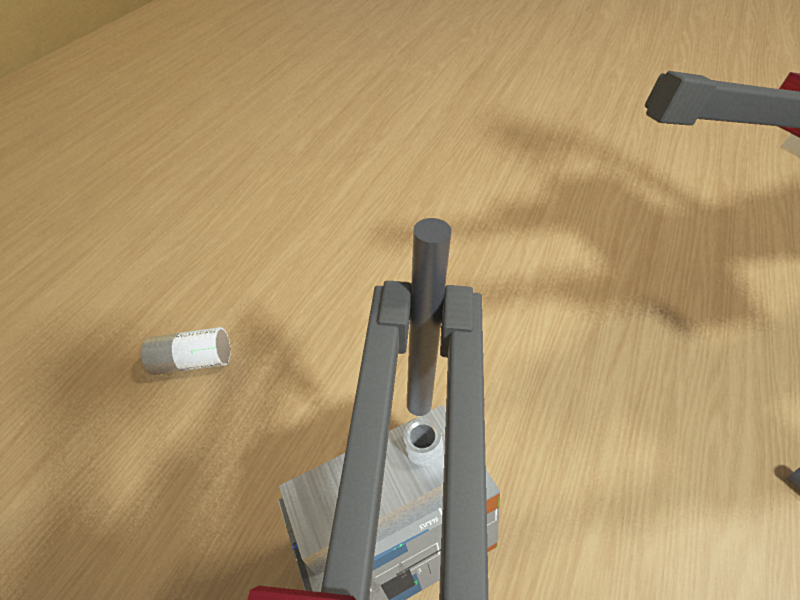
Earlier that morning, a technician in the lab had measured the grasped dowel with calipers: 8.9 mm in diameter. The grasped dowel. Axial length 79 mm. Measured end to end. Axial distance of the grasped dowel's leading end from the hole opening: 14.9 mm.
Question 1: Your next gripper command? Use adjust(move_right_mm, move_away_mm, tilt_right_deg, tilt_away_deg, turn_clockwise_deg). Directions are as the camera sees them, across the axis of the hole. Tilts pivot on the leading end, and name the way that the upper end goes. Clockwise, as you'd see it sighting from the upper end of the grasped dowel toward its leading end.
adjust(-0.9, -3.6, -8, 2, 0)
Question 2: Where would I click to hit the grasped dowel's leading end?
(419, 404)
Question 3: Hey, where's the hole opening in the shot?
(422, 435)
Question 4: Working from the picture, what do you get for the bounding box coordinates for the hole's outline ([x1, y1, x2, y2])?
[409, 423, 435, 447]
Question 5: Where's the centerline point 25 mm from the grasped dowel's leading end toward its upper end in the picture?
(422, 363)
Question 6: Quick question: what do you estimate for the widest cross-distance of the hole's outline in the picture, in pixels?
26 px
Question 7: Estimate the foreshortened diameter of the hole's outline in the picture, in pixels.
24 px
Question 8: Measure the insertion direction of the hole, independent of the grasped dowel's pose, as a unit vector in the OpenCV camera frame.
[0.12, 0.67, 0.73]
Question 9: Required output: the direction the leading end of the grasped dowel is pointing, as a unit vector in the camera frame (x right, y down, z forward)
[-0.01, 0.67, 0.74]
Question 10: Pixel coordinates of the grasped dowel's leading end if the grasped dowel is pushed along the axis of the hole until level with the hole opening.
(423, 425)
